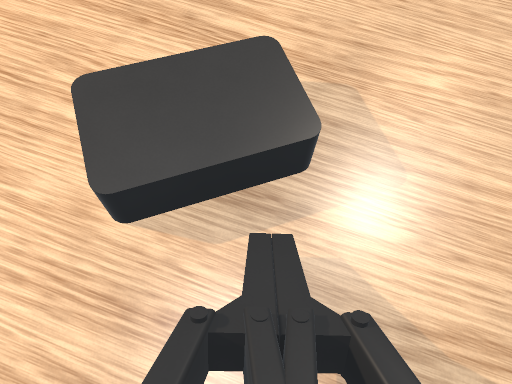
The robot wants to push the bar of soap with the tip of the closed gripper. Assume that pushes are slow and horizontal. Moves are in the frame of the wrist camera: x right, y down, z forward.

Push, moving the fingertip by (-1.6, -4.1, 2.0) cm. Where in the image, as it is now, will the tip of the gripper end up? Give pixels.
(227, 142)

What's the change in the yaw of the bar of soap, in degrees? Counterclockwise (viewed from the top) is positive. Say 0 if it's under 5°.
8

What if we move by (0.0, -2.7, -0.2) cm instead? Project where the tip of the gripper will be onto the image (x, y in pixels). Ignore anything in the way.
(270, 172)

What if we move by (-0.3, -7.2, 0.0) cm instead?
(261, 48)

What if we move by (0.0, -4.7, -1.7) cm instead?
(272, 108)
